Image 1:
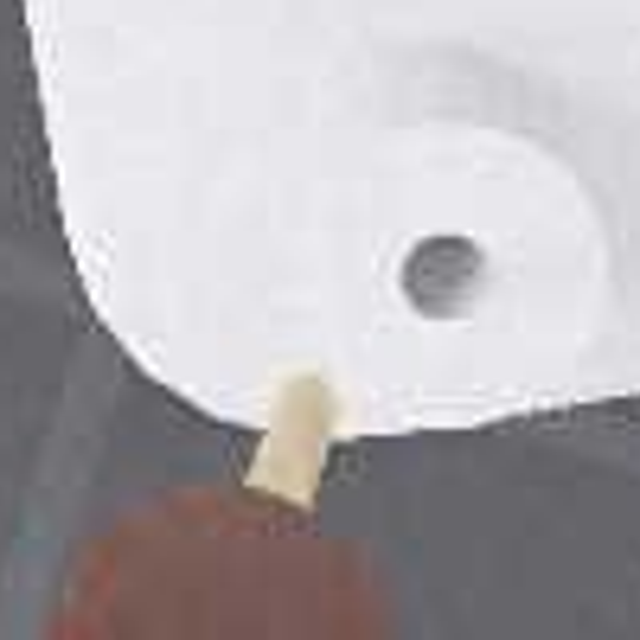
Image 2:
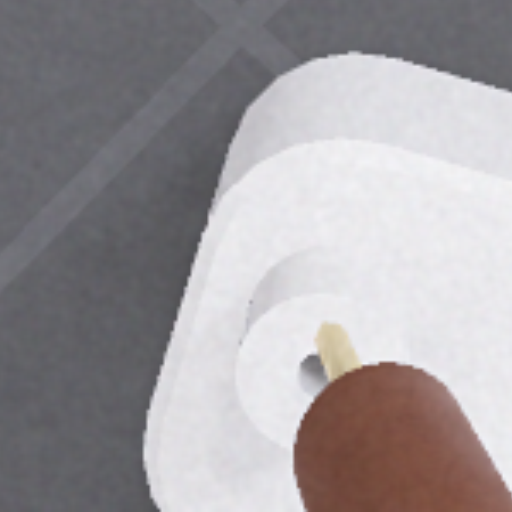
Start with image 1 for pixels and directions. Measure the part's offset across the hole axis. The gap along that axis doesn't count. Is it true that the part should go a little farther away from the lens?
No
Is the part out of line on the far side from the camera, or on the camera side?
On the far side from the camera, 0.8 mm.
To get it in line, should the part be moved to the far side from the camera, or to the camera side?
To the camera side, 0.8 mm.
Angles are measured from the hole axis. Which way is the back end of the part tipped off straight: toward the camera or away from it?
The back end is tipped toward the camera.
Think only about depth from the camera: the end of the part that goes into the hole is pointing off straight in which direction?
Away from the camera
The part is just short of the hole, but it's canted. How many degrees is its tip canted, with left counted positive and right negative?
-11°
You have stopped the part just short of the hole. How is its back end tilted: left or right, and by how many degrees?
Left, 11°
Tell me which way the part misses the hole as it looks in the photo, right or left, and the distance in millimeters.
Left, 5.8 millimeters
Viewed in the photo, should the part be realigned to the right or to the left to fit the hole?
Right
